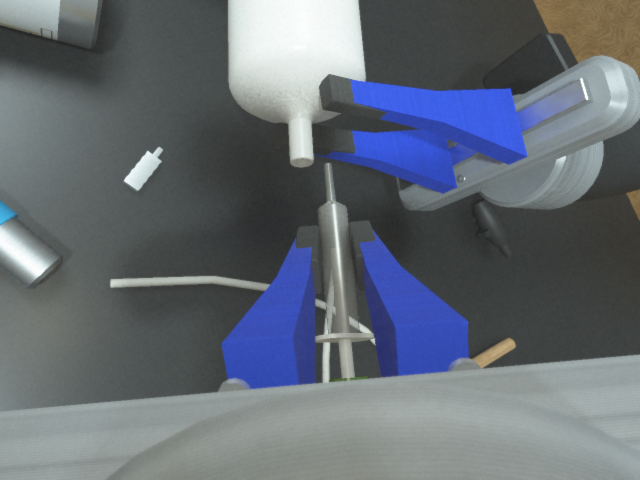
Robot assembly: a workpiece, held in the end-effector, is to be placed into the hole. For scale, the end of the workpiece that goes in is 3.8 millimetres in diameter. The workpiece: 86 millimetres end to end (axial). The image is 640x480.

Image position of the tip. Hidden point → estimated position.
(327, 164)

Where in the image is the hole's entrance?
(301, 162)

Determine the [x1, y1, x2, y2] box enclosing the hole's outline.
[295, 160, 308, 165]

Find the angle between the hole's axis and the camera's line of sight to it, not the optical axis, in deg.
65.6°

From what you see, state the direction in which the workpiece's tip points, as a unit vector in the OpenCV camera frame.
[-0.08, -0.94, 0.32]

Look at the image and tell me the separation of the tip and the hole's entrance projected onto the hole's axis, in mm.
1 mm

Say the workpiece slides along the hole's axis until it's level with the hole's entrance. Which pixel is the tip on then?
(327, 161)

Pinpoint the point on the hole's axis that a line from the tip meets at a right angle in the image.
(302, 166)

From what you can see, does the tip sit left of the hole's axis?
no

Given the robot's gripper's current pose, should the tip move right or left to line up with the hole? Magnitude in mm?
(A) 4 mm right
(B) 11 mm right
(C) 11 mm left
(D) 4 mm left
C

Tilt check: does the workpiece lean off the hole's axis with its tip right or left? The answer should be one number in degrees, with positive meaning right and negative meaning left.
-1.3

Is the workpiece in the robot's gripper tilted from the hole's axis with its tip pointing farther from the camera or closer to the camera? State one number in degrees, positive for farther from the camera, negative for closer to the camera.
3.0

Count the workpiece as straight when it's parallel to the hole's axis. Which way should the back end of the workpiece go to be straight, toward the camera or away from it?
Away from the camera, by 3.0°.
